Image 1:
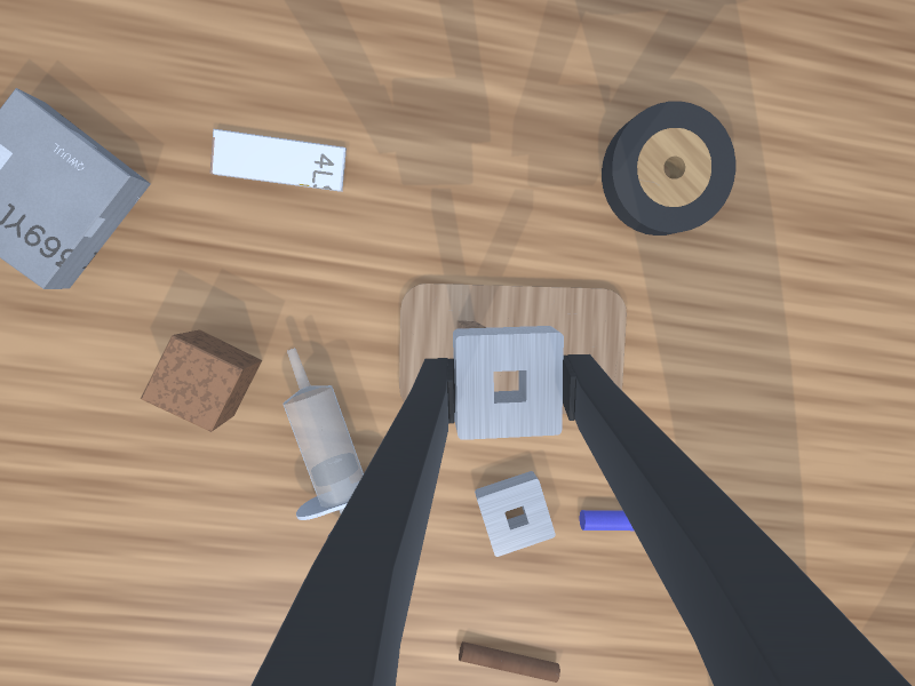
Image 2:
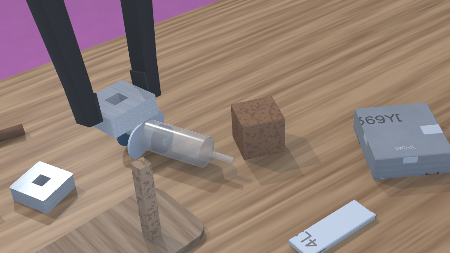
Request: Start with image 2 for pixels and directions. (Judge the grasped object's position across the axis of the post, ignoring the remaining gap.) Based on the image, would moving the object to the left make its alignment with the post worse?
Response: Yes

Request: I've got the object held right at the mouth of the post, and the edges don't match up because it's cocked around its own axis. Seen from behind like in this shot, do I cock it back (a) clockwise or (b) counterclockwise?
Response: a

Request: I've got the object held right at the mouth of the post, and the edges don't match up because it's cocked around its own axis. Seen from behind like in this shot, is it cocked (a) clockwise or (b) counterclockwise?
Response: b

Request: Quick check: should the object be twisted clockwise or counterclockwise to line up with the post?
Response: clockwise

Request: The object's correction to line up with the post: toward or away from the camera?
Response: Toward

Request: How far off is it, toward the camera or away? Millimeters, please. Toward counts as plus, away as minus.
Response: -4.2 mm

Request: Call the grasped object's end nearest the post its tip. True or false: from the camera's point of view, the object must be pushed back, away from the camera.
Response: False

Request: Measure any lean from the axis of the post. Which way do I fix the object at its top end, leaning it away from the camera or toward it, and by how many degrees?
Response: Toward the camera, 5°

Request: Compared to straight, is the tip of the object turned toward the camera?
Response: Yes

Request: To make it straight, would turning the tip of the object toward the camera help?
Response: No

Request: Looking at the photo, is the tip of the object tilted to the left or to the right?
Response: To the right.

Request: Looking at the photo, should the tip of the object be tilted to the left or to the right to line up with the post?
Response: To the left.
